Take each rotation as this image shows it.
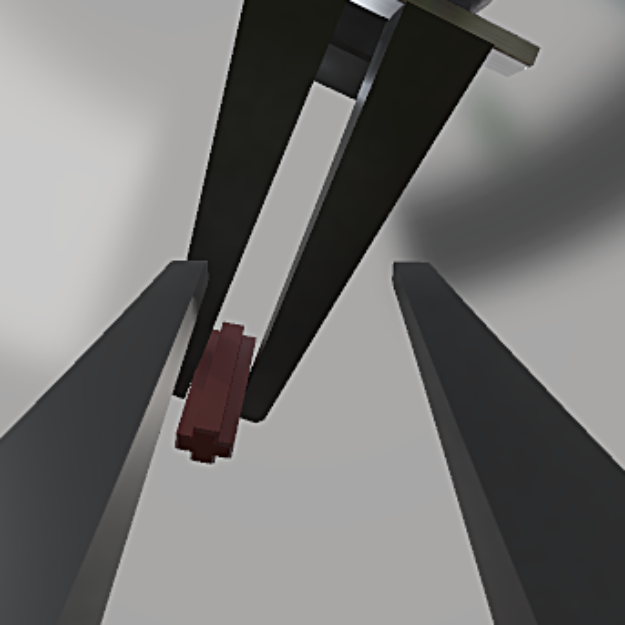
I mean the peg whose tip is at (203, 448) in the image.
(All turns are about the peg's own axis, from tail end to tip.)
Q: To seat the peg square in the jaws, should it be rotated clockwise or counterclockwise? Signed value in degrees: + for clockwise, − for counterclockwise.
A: 13

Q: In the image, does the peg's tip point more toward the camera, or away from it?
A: toward

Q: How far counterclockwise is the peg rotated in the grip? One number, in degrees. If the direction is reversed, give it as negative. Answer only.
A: 13
